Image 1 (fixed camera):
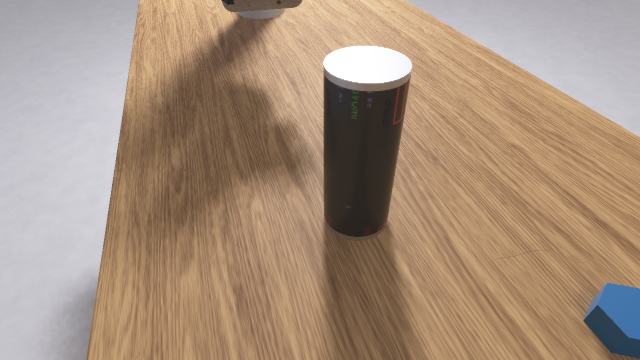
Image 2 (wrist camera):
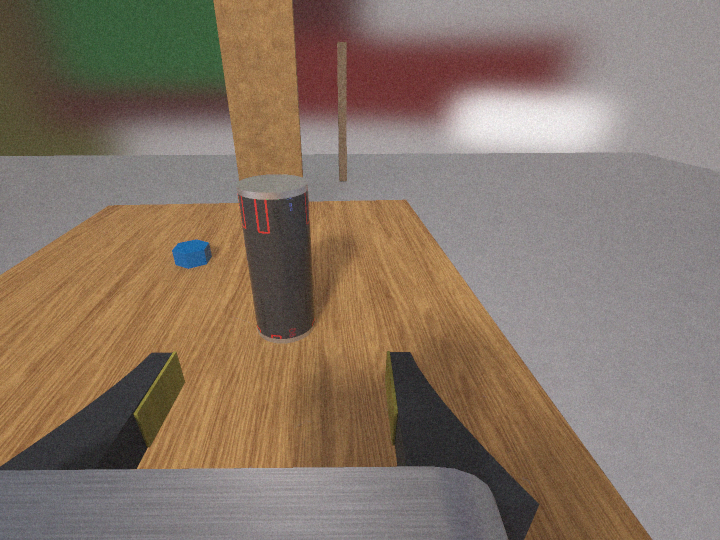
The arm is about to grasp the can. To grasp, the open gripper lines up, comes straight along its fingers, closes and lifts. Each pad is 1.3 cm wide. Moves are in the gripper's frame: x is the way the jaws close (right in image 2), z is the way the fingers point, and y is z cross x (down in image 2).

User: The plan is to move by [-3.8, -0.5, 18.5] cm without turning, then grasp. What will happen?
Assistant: It's held firmly, and lifts cleanly.

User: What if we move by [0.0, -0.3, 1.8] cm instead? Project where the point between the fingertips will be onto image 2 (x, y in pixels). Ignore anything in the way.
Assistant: [291, 325]

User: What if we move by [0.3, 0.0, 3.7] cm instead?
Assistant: [306, 301]

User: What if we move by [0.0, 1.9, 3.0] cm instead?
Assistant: [299, 350]

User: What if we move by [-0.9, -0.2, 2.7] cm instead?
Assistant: [271, 312]

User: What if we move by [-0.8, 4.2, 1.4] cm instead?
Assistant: [278, 421]

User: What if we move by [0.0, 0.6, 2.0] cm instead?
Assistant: [294, 340]

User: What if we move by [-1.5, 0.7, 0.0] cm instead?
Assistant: [238, 383]

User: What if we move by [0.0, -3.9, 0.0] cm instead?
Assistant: [271, 254]
